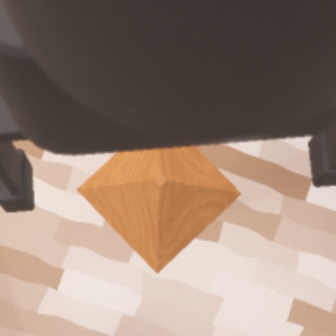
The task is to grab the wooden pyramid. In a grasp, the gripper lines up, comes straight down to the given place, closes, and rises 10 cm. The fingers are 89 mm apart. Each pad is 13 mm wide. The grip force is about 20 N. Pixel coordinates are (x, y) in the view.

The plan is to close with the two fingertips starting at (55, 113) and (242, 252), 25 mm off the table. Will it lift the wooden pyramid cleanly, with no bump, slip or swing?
No.
